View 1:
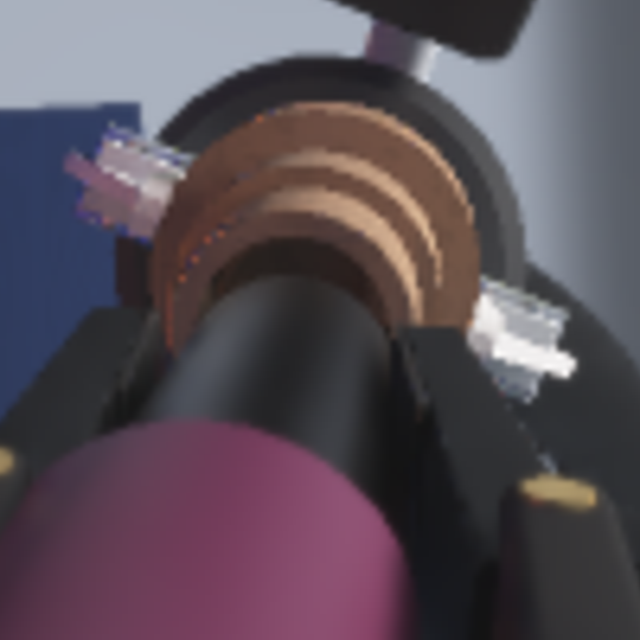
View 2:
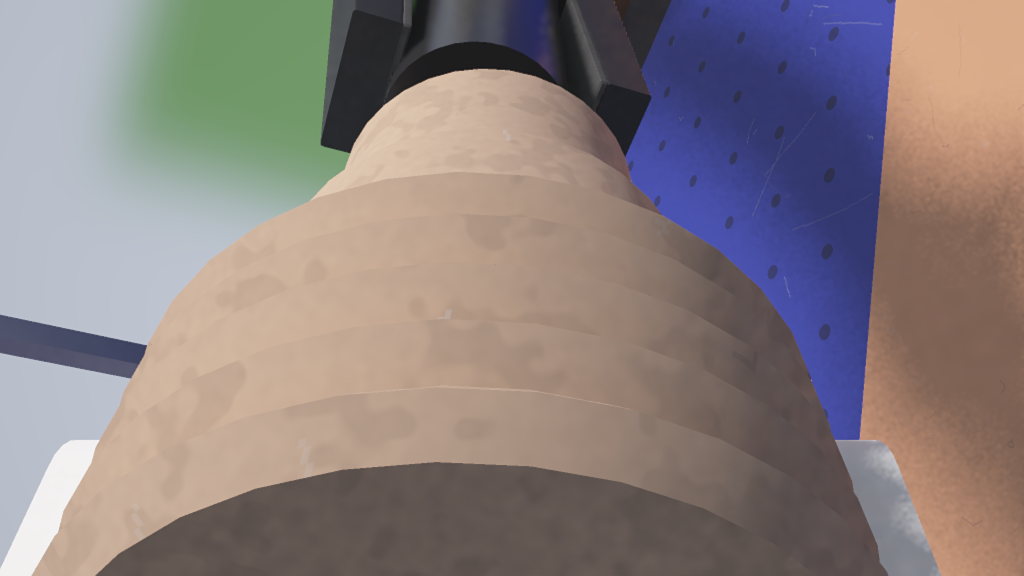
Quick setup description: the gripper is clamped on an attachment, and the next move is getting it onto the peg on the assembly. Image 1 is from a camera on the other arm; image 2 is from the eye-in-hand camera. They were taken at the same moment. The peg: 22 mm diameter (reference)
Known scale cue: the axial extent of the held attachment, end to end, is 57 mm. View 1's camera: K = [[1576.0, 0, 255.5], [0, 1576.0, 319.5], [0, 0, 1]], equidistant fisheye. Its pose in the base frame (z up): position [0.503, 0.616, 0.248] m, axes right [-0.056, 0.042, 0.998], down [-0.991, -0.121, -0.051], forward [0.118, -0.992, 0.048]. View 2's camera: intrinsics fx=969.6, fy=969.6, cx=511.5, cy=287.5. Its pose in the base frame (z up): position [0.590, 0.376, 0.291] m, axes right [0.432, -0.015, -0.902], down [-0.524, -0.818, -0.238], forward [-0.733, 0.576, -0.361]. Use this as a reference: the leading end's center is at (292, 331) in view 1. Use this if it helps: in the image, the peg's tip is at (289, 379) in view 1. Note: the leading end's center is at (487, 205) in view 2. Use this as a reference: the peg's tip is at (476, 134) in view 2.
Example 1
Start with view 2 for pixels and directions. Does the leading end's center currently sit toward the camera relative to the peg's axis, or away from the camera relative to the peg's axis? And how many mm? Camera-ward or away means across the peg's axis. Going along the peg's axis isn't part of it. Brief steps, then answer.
View 2: leading end at (487, 205), peg at (476, 134)
View 1: leading end at (292, 331), peg at (289, 379)
Let g be the gap along the axis, d the offset away from view 2's camera, and s the offset to the right in view 2
s ≈ 1.6 mm
In view 2 it looks 6.8 mm out along the axis: 0.43 g + 0.9 d - 0.01 s = 6.8
In view 1 it looks 5.3 mm out along the axis: 0.25 g - 0.97 d - 0.02 s = 5.3
Solving: g = 17.8 mm, d = -0.9 mm
So: toward, 0.9 mm
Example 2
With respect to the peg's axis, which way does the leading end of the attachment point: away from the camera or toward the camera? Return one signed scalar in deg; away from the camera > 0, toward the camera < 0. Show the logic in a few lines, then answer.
If it were straight, the attachment would be seen about 30° from end-on
It's seen about 30° from end-on
Its back end leans 30 - 30 = 0°
So: 0
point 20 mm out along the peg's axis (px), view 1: (304, 338)
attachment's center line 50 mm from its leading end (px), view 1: (321, 260)
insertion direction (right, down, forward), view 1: [-0.11, 0.20, -0.97]
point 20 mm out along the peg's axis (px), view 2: (470, 223)
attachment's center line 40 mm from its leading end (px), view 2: (475, 509)
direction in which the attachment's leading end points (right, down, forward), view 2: [0.00, -0.57, 0.82]
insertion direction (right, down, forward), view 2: [0.00, -0.57, 0.82]
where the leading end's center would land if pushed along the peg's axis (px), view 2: (490, 128)
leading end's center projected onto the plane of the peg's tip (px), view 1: (277, 367)
